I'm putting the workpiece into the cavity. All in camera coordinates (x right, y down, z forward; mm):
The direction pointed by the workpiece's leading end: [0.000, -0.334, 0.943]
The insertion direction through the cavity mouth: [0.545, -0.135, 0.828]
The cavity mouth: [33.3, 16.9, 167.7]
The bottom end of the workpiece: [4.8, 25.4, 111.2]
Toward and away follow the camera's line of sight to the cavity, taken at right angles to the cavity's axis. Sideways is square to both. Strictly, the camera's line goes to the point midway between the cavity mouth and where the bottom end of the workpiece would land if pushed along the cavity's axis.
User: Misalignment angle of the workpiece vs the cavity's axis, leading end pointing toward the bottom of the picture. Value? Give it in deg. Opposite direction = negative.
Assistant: -27.7
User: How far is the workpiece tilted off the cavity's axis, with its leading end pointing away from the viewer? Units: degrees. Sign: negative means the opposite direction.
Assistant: 21.2
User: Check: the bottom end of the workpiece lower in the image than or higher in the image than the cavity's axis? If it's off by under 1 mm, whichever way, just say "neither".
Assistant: lower
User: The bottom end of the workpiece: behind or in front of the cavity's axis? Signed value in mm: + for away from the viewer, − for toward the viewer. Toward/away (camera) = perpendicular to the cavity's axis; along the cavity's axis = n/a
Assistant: -6
